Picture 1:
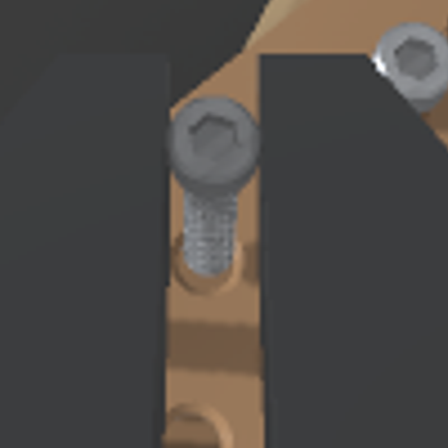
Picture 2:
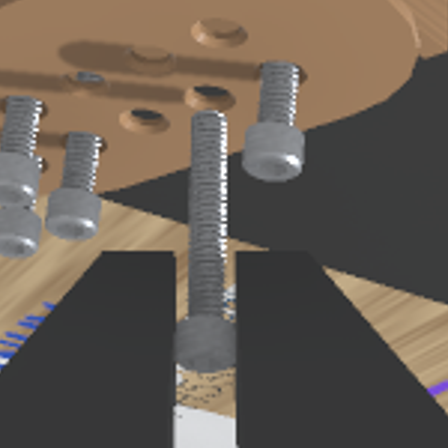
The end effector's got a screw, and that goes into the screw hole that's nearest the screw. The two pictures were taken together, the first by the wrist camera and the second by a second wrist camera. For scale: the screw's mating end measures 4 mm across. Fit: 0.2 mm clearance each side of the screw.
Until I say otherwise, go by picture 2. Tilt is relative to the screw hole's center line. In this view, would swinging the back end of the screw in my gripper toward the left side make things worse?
No
